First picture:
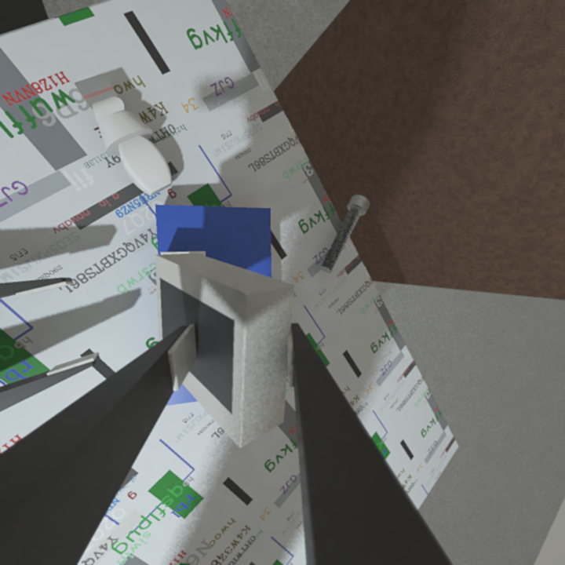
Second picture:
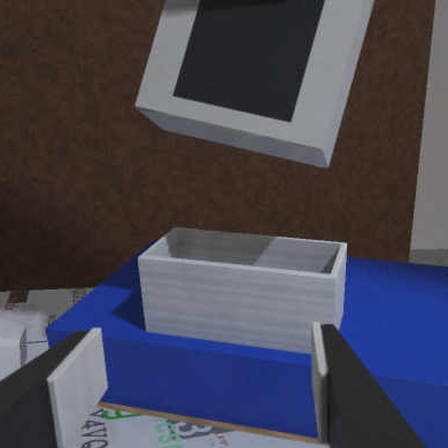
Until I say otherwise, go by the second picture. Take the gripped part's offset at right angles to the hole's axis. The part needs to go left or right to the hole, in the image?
Right

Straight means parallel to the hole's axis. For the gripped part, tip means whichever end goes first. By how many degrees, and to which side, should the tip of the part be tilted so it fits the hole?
17° to the right

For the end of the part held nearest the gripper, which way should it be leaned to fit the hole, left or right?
left

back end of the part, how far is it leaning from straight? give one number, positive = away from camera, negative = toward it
+24°

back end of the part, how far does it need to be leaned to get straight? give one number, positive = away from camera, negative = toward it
-24°
